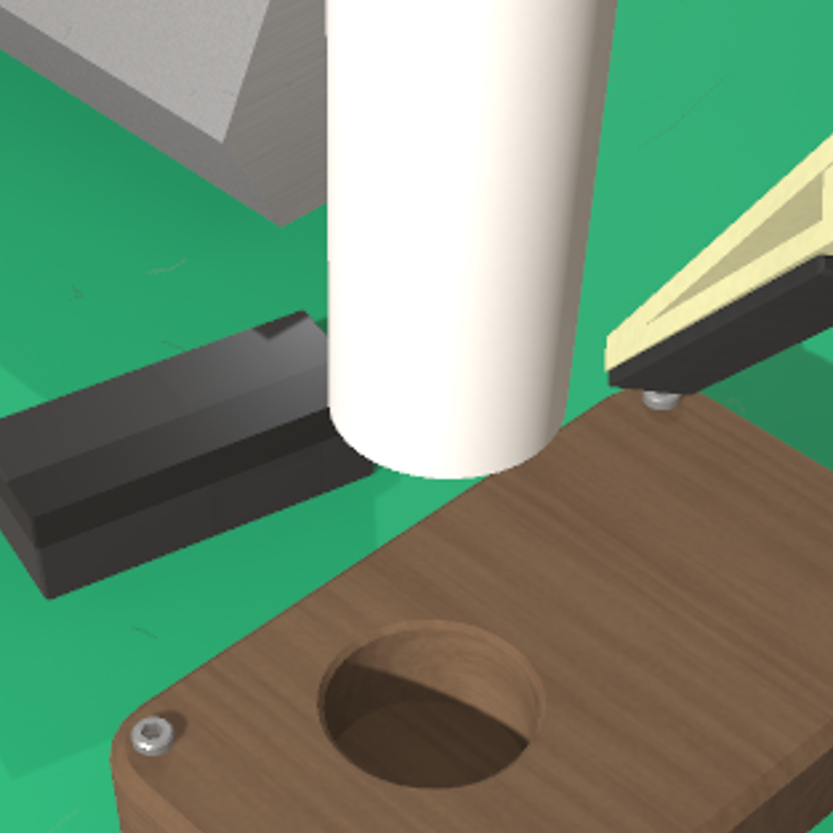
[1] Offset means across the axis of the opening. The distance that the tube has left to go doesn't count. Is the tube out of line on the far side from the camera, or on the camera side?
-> On the far side from the camera, 7.3 mm.
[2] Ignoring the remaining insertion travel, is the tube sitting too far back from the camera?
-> Yes.
